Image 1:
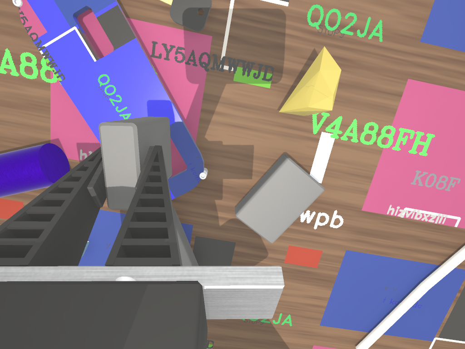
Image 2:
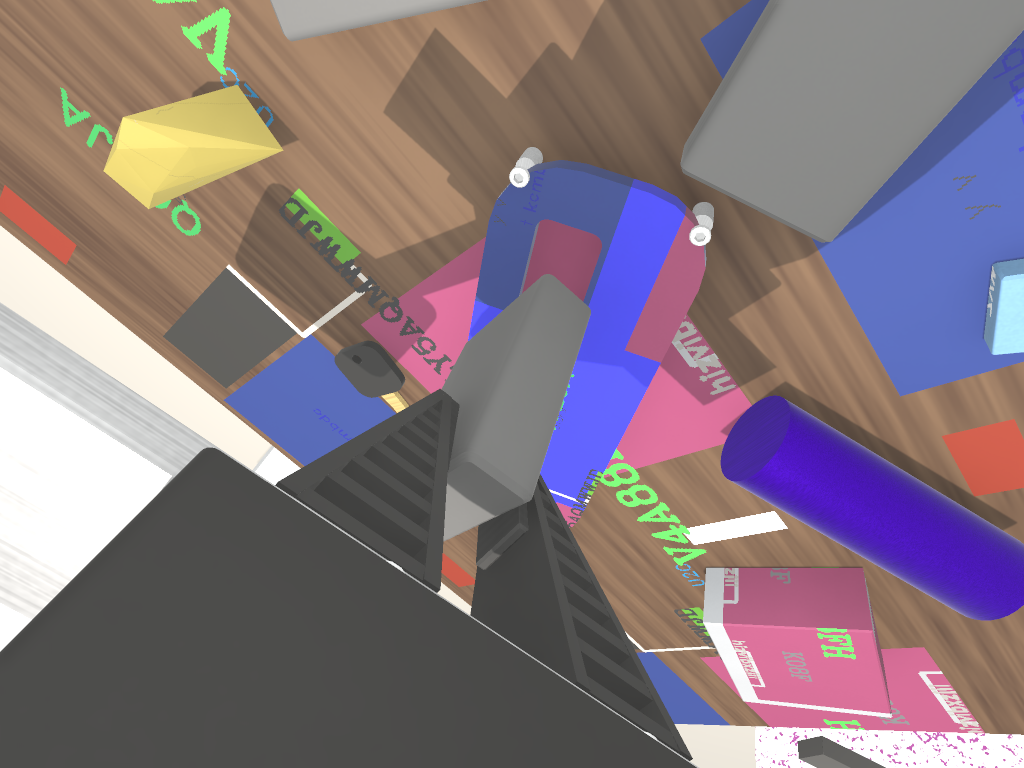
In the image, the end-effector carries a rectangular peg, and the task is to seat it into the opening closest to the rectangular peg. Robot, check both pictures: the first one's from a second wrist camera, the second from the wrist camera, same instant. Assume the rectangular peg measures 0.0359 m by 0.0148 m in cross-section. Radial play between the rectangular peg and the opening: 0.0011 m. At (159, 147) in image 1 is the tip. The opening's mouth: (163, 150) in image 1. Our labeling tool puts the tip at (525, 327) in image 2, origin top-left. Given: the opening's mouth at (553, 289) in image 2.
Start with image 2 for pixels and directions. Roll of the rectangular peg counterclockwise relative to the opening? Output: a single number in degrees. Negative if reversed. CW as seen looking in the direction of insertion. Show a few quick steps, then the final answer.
Across its tip, its midline runs from (506, 311) to (543, 342)
Matched to the opening, that would run from (501, 319) to (548, 335)
So it's rolled about 28° clockwise
Answer: -28
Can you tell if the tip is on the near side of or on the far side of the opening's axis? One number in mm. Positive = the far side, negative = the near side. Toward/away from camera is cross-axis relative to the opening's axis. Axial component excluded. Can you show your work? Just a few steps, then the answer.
Image 2: tip at (525, 327), opening at (553, 289)
Image 1: tip at (159, 147), opening at (163, 150)
Let g be the gap along the axis, d the offset away from image 2's camera, and s the offset to the right in image 2
s ≈ -2.6 mm
In image 2 it looks 11.3 mm out along the axis: 0.58 g + 0.81 d + 0.01 s = 11.3
In image 1 it looks -2.8 mm across the axis (down is positive): -0.95 d - 0.3 s = -2.8
Solving: g = 14.3 mm, d = 3.8 mm
Answer: 3.8
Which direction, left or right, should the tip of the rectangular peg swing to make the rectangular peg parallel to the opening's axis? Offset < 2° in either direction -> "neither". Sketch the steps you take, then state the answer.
Tip at (525, 327)
50 mm back along its center line: (455, 487)
If it were straight, that would be at (453, 482)
The difference has a component of 3.6 px right
At about 5.24 px/mm, that's 3.6 / 5.24 = 0.7 mm
Its rear end leans asin(0.7 / 50) = 1° that way, so its tip points left
Answer: neither
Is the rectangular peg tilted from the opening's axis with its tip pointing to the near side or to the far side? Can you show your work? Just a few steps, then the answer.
If it were straight, the rectangular peg would be seen about 40° from end-on
It's seen about 42° from end-on
Its rear end leans 42 - 40 = 2° to the far side, so its tip points to the near side
Answer: near side
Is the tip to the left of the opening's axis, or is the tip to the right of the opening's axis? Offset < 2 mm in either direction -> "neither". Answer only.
left
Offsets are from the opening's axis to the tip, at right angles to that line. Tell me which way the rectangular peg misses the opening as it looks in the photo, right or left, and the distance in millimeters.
Left, 2.6 millimeters
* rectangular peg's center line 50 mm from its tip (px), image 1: (125, 166)
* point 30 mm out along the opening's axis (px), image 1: (150, 160)
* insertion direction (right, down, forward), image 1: [-0.02, -0.28, 0.96]
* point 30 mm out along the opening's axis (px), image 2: (521, 361)
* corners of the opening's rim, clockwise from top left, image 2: (538, 216), (605, 237), (565, 352), (510, 332)
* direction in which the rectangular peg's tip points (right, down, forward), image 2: [0.28, -0.68, 0.68]
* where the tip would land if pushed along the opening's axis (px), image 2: (539, 296)
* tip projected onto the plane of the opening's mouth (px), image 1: (164, 143)
